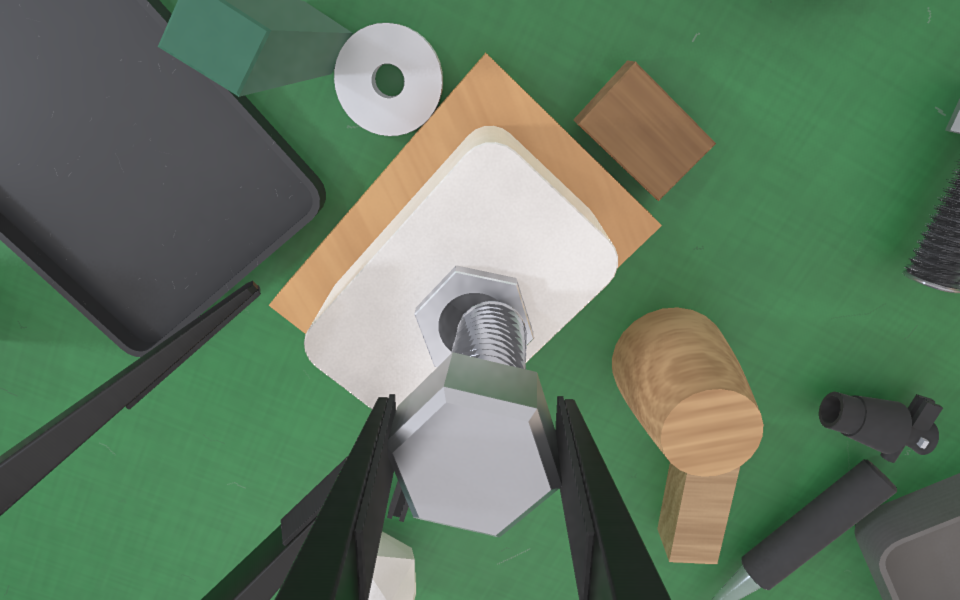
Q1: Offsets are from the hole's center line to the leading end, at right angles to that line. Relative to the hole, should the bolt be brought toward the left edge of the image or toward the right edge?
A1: It should be brought toward the left edge.

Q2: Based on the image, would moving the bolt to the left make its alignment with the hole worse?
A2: No

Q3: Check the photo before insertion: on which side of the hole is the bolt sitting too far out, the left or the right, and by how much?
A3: The right, 5.2 mm

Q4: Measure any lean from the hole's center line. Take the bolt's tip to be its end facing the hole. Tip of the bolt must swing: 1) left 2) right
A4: 1

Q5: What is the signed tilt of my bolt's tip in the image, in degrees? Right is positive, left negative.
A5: 4.4°

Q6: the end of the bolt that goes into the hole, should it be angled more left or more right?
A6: left
